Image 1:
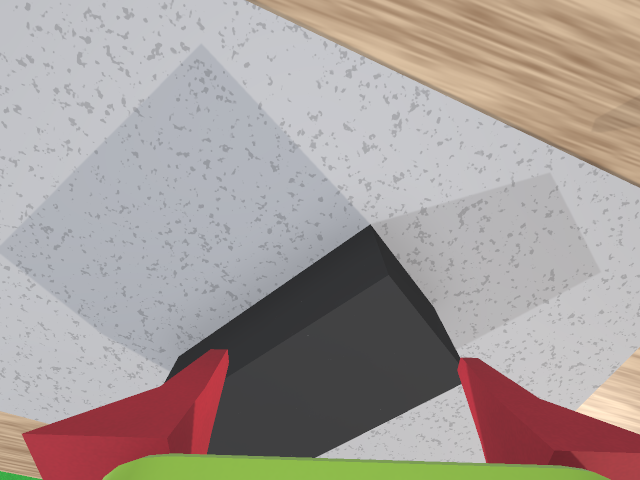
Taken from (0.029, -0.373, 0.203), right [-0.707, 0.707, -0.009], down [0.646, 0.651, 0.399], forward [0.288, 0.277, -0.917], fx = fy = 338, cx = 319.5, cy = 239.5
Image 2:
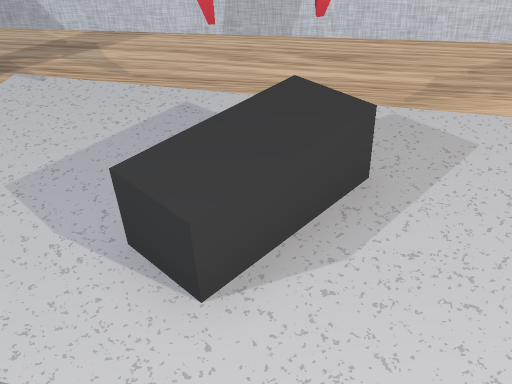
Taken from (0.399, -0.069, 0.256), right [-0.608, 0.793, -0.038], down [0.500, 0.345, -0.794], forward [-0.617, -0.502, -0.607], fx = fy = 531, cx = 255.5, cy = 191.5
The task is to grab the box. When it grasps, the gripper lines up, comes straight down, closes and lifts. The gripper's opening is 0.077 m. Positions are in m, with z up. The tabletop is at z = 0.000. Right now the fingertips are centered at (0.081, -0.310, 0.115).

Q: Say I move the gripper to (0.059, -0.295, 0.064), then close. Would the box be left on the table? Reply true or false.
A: true

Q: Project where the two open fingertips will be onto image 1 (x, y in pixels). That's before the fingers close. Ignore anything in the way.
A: (311, 269) and (476, 275)

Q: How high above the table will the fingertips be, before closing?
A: 0.064 m
